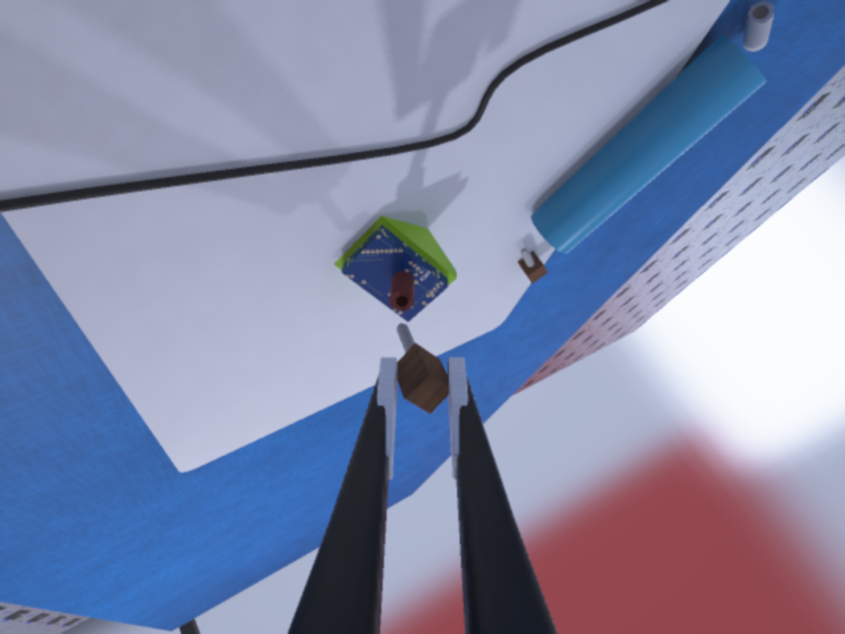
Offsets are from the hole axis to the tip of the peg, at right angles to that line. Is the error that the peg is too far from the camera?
Yes
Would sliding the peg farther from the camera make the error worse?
Yes
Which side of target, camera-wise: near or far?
Far.
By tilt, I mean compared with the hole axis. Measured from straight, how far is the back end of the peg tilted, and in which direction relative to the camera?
9°, toward the camera
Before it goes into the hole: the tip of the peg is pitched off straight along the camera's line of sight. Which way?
Away from the lens
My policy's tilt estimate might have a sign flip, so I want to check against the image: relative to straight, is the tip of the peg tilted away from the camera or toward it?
The tip is tilted away from the camera.
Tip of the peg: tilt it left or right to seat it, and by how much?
Right by 13°
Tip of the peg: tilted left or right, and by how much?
Left by 13°
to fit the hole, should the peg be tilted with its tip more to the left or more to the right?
right
